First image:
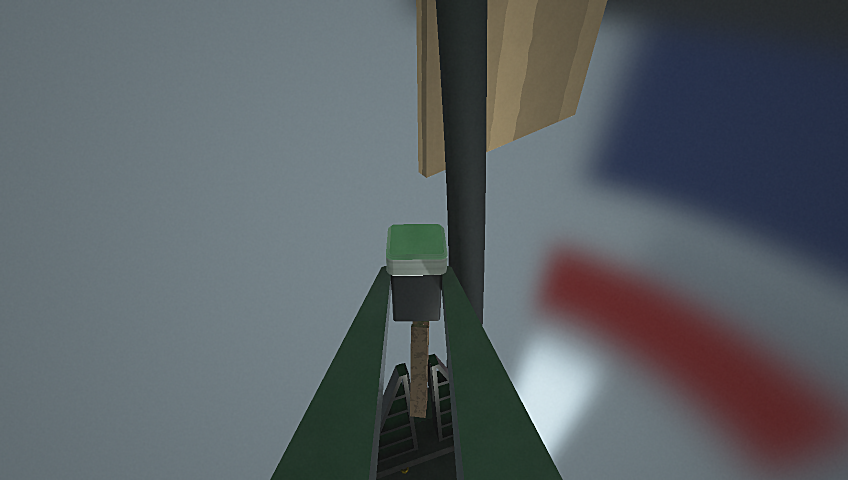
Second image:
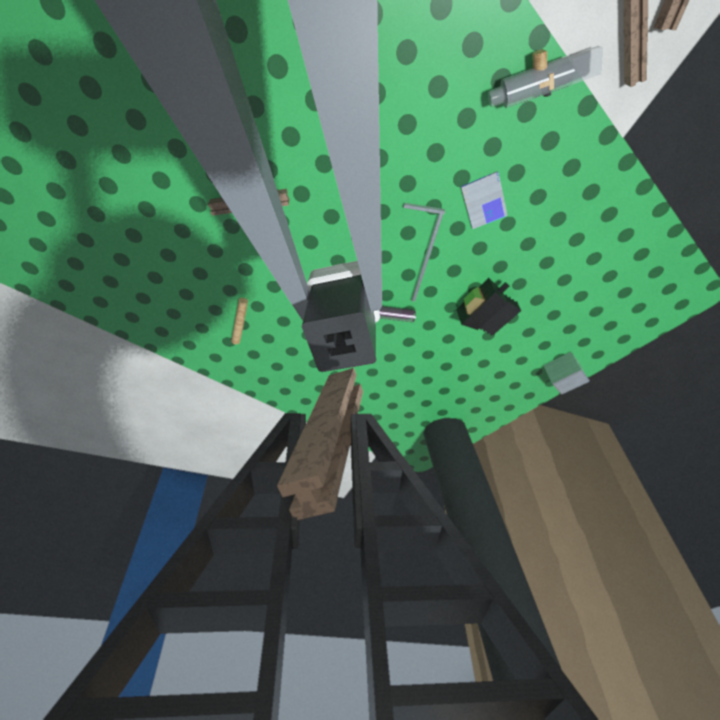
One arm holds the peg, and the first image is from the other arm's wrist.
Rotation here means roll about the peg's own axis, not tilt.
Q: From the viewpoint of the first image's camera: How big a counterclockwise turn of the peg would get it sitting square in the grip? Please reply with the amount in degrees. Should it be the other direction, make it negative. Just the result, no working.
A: 23

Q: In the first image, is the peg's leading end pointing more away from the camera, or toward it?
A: toward
